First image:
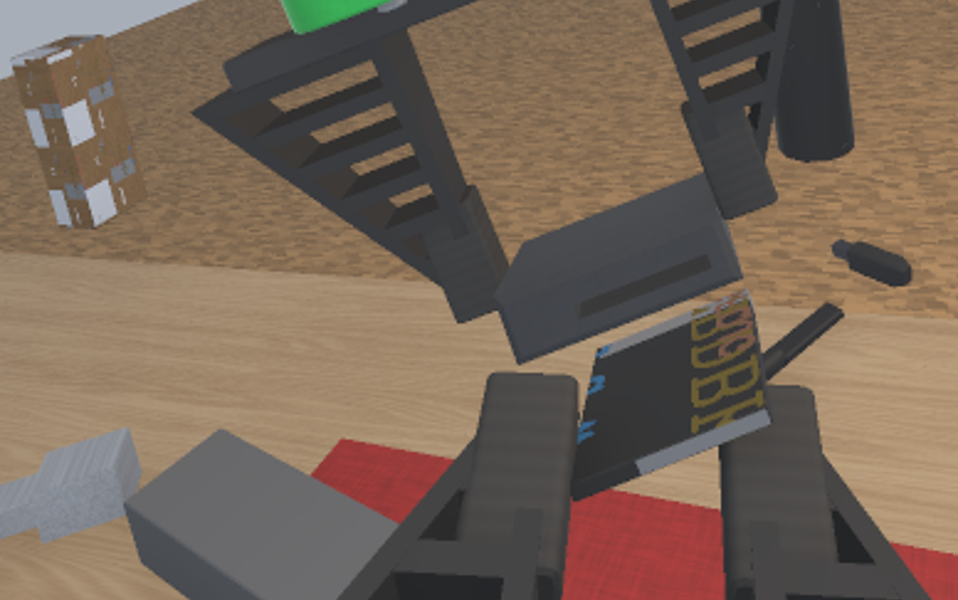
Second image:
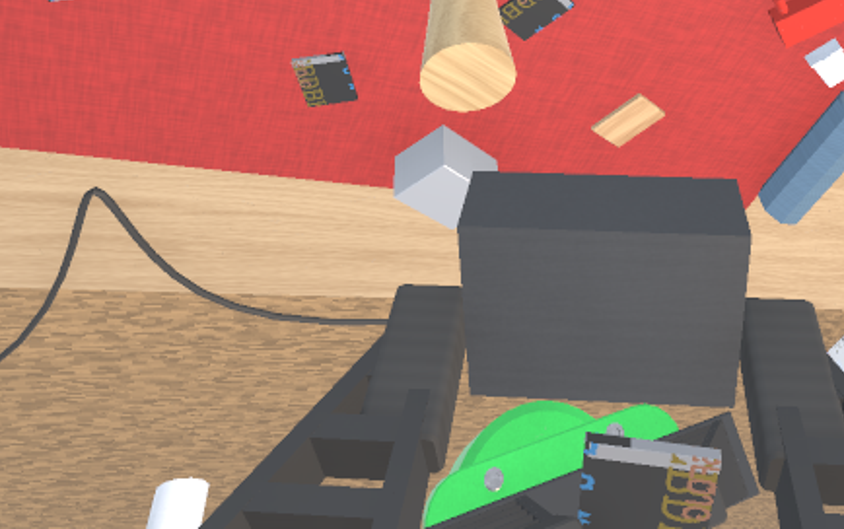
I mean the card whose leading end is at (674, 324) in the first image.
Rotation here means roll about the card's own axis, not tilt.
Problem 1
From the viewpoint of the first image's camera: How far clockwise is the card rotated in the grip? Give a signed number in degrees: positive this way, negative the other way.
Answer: -25
